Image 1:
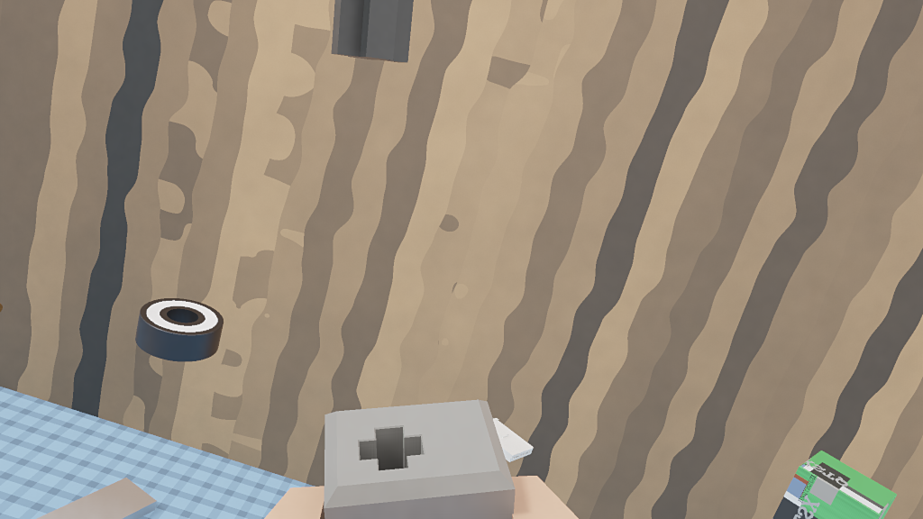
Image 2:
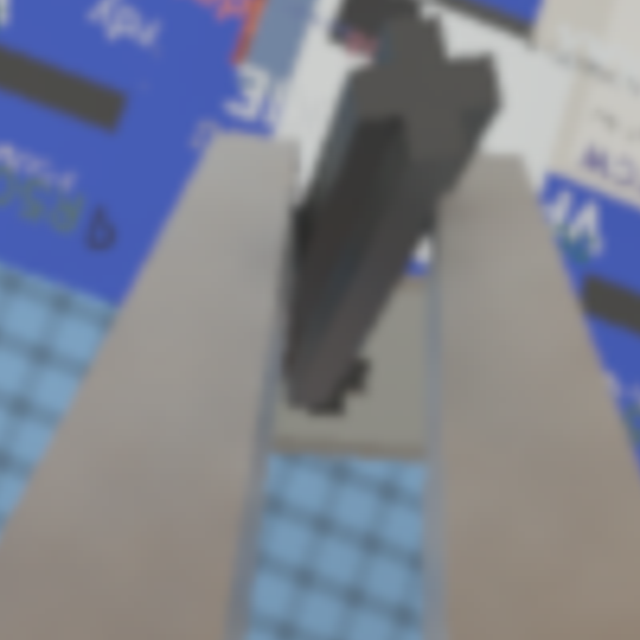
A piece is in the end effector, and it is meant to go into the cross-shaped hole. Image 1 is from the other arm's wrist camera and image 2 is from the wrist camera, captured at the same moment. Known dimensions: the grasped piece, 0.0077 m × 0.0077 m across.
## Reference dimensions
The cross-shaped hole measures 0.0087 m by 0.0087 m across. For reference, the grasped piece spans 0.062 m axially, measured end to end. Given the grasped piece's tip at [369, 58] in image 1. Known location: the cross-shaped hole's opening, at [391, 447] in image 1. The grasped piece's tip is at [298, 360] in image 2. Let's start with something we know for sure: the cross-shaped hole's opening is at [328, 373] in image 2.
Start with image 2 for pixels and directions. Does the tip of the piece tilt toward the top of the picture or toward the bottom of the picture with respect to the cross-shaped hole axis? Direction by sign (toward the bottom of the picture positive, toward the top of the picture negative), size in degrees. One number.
+10.7
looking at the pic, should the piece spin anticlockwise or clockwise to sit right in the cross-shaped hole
clockwise
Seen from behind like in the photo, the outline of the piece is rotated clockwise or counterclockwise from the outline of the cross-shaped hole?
counterclockwise
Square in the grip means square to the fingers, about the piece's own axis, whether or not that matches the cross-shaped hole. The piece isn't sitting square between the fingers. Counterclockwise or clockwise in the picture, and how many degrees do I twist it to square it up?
Clockwise, 13.0°
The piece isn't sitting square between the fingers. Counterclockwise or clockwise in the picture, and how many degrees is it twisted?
Counterclockwise, 13.0°
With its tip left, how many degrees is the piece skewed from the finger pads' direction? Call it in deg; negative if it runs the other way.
+6.6
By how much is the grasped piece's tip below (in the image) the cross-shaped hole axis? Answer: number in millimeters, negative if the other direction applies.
+1
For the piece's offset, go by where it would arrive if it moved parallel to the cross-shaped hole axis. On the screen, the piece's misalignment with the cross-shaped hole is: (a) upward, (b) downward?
(b) downward
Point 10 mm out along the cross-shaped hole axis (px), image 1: [389, 387]
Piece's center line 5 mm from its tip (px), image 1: [373, 9]
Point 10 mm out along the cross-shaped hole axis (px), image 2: [326, 370]
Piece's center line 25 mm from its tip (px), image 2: [337, 277]
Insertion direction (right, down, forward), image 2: [0.02, 0.21, 0.98]
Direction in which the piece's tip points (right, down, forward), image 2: [-0.11, 0.39, 0.91]
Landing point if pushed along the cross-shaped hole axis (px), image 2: [316, 380]
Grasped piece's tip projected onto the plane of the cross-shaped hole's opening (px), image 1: [382, 451]
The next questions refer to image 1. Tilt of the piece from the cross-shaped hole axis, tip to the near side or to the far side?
Near side
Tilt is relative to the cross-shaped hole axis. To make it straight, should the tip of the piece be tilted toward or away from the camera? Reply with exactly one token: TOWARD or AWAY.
AWAY
